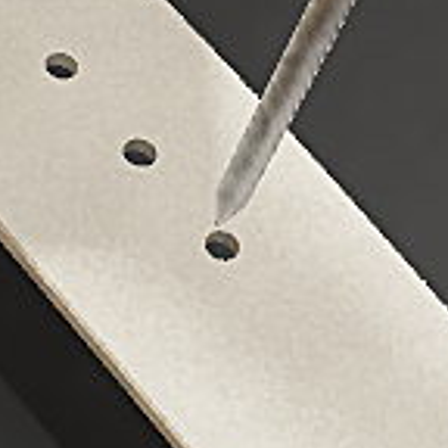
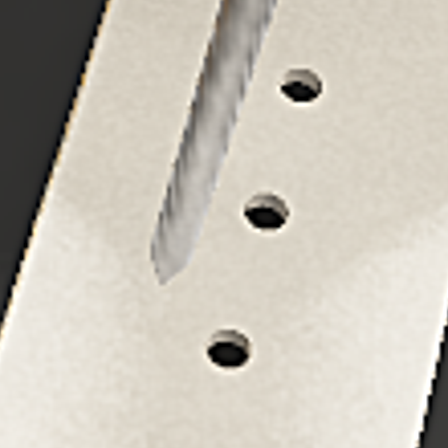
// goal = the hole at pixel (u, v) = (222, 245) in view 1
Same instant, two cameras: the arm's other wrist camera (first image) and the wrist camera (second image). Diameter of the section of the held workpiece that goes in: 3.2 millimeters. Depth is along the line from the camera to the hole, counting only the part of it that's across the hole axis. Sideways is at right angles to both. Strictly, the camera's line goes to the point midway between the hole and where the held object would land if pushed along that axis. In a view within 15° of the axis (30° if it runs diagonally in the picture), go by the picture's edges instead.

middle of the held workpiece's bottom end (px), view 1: (217, 225)
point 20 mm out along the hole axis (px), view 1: (274, 134)
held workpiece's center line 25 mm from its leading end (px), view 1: (303, 56)
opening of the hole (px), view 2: (228, 348)
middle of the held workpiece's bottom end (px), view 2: (161, 283)
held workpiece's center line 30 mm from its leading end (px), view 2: (229, 63)
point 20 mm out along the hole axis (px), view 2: (256, 224)
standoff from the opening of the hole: 11.3 mm
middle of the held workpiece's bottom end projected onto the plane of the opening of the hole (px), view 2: (152, 350)
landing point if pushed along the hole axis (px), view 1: (191, 284)
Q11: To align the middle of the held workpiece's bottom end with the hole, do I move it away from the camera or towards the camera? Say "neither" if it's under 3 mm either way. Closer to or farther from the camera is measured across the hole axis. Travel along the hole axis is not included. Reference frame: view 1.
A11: away
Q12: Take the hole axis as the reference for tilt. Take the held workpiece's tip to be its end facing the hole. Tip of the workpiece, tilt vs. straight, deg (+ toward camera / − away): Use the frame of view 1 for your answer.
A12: 4°
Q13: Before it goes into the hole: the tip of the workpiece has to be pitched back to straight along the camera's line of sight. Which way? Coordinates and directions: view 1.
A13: Away from the lens
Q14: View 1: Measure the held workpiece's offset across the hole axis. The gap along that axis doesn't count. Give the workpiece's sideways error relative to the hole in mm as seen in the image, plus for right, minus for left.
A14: -1.3 mm
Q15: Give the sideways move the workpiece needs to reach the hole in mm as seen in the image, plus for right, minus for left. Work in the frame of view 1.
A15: +1.3 mm
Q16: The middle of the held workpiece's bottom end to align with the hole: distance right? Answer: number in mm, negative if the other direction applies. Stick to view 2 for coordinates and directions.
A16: +6.0
